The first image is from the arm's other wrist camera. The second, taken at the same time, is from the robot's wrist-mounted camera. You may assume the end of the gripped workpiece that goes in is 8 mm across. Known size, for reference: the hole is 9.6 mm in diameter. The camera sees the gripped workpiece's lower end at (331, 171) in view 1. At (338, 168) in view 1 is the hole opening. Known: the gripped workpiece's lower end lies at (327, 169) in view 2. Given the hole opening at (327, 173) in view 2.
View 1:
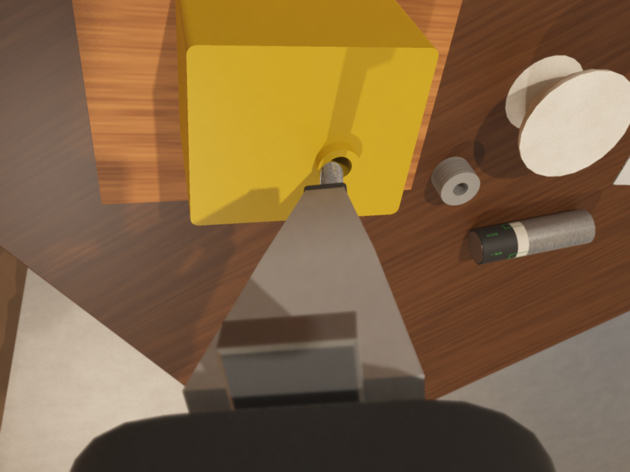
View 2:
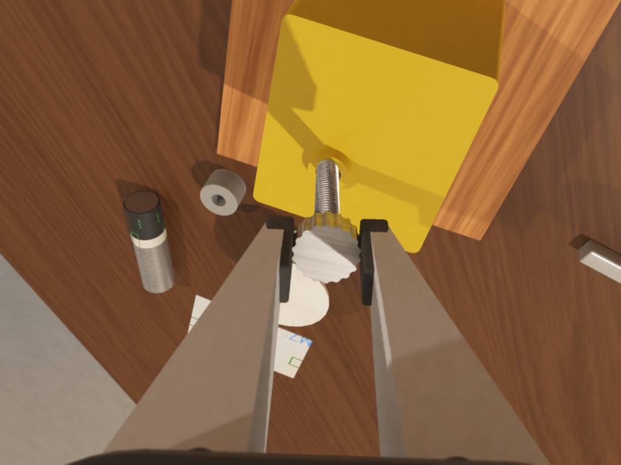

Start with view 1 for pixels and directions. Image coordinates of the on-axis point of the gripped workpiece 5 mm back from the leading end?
(331, 177)
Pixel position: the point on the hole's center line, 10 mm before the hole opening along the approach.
(346, 184)
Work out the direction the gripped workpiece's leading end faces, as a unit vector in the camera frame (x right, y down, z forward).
[0.03, -0.51, 0.86]
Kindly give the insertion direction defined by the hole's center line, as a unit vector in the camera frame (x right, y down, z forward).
[-0.22, -0.66, 0.72]
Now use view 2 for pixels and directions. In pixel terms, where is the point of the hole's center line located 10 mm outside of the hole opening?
(321, 190)
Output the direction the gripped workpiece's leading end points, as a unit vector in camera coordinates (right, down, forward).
[0.03, -0.51, 0.86]
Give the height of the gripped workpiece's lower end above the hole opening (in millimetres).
1.3 mm
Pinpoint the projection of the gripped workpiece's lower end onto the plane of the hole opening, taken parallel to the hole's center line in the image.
(328, 166)
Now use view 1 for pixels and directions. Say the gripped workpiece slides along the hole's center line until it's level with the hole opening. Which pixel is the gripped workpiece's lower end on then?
(330, 169)
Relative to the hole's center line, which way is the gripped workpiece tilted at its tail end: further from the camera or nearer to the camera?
nearer
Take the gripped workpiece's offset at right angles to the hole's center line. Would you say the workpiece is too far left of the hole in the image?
Yes
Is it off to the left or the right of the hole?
left
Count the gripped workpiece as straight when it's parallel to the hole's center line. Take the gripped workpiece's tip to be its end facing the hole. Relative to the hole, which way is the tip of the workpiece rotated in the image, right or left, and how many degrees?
Right, 9 degrees
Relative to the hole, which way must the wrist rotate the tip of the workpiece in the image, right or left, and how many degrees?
Left, 9 degrees
